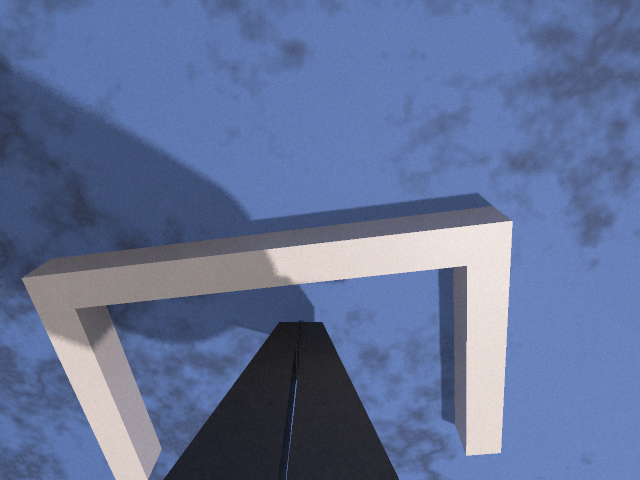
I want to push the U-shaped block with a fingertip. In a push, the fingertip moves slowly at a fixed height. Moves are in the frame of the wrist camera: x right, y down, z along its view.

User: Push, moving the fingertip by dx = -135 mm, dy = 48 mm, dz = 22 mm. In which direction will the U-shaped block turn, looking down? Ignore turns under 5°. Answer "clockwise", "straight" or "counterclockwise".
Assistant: straight

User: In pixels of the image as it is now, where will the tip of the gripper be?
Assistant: (5, 428)

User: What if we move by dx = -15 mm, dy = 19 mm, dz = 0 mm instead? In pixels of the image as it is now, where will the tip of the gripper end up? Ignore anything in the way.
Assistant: (262, 382)

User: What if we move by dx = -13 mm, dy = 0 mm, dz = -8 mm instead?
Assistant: (265, 340)

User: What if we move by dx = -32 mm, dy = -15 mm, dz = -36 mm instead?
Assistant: (190, 312)

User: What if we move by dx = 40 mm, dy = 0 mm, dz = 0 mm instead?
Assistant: (402, 335)
